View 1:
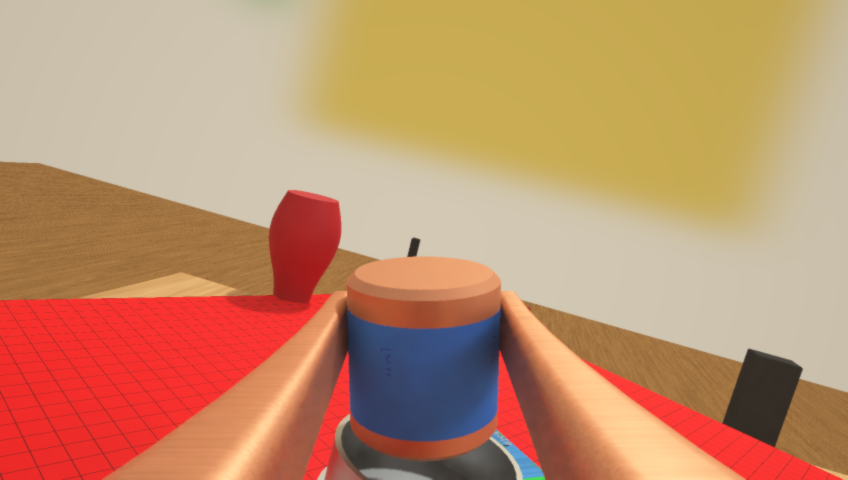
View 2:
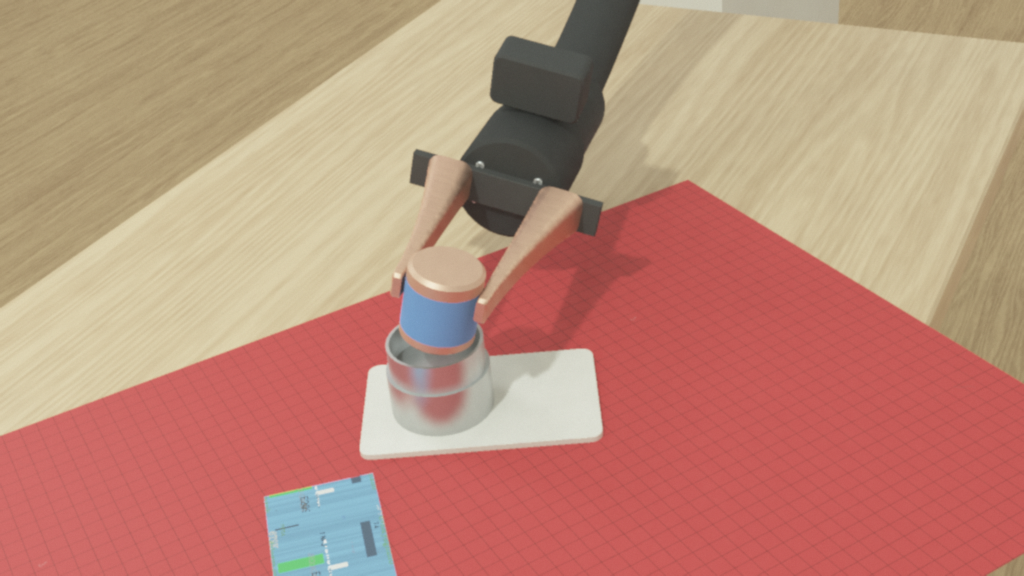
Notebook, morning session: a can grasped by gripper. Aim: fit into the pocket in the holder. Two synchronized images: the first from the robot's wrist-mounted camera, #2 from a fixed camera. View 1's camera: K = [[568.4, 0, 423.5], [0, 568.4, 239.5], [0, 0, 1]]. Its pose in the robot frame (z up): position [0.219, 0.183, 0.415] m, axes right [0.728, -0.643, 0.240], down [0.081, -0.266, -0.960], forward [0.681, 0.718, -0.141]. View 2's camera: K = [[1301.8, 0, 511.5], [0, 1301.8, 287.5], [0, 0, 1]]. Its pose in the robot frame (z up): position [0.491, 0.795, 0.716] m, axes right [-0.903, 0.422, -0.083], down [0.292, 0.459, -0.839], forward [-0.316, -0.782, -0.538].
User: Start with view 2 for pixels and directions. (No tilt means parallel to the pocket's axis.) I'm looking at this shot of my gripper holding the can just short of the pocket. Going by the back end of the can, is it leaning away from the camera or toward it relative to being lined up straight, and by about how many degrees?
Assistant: Toward the camera, 4°

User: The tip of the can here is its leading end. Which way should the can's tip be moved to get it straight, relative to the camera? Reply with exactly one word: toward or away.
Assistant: toward

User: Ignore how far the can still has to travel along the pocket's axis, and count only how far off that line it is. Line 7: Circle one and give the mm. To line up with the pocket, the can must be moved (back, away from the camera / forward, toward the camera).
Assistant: Back, away from the camera, 3.6 mm

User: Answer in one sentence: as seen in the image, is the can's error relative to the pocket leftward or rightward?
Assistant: Its error is rightward.

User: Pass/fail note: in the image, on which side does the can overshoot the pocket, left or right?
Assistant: Right

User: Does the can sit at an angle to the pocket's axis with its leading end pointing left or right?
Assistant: left

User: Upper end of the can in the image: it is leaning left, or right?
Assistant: right
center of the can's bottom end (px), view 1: (423, 424)
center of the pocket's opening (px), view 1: (429, 451)
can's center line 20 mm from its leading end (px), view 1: (423, 352)
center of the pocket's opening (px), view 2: (434, 339)
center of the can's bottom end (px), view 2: (436, 333)
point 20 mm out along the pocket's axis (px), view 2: (429, 306)
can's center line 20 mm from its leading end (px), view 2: (441, 301)
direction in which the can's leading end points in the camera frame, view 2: [-0.16, 0.81, 0.56]
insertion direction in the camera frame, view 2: [0.08, 0.84, 0.54]
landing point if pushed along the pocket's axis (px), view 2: (437, 343)
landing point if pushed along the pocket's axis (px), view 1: (418, 443)
